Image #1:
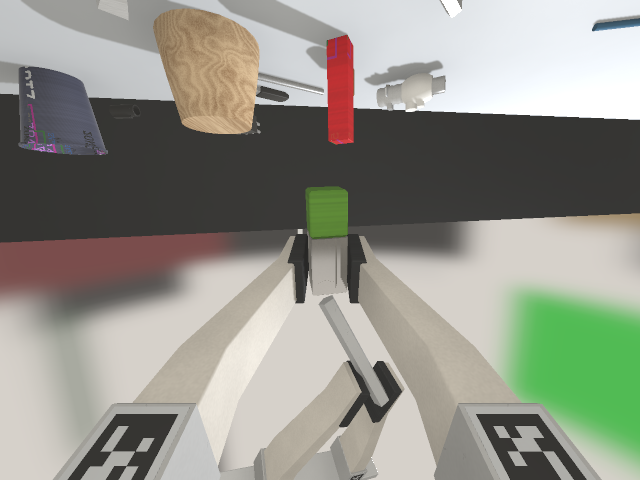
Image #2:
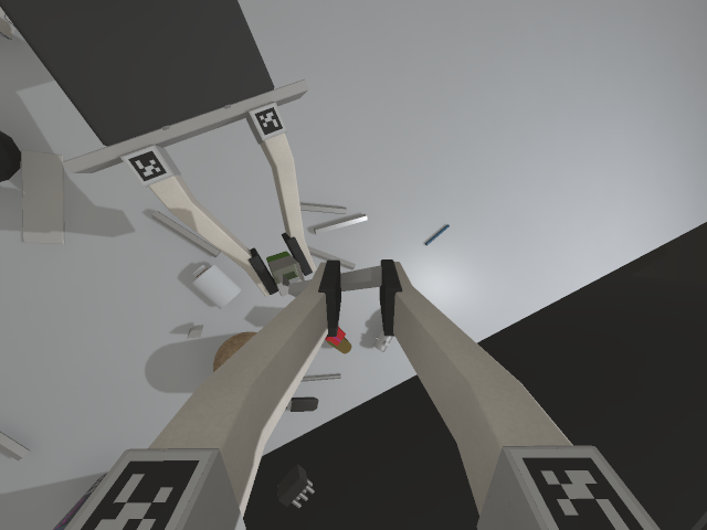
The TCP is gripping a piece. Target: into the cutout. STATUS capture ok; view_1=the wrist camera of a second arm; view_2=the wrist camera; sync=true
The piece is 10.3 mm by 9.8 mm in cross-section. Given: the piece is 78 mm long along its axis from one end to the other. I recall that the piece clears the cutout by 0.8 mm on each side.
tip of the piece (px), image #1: x=326, y=300
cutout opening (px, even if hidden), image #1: x=327, y=285
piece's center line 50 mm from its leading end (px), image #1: x=362, y=365
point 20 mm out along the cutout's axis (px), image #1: x=328, y=315
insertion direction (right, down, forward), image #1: [-0.02, -0.95, -0.31]
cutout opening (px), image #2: x=290, y=279
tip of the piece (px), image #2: x=294, y=289
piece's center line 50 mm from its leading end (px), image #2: x=340, y=281
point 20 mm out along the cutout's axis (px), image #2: x=295, y=287
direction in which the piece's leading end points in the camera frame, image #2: [-0.68, 0.15, 0.72]
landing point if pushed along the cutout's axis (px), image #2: x=291, y=284
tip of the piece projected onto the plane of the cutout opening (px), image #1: x=325, y=282
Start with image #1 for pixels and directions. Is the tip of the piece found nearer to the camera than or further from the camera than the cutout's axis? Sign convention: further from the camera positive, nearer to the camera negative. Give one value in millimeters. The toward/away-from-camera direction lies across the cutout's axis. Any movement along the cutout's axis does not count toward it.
3.9
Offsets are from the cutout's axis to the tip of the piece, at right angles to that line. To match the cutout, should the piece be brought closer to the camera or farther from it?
Closer
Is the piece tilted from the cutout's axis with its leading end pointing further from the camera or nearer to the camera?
further
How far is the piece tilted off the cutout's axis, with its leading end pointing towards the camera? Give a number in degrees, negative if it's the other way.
-8.8
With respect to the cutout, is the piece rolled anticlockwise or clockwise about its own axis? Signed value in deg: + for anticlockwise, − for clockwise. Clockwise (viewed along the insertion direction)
-13.6
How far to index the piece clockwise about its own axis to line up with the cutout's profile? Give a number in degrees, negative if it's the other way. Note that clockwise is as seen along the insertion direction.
-13.6
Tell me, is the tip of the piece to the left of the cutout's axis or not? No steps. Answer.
yes
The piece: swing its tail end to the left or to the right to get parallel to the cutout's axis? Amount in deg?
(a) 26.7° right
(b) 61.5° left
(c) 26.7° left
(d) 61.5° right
c
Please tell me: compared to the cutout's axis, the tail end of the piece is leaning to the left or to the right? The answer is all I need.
right
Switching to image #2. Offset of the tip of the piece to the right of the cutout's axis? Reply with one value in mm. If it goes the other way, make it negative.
0.7
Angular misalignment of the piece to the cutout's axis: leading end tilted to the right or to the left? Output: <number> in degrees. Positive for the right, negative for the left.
-20.9
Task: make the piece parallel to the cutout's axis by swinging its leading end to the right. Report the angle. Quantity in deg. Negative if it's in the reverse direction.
20.9
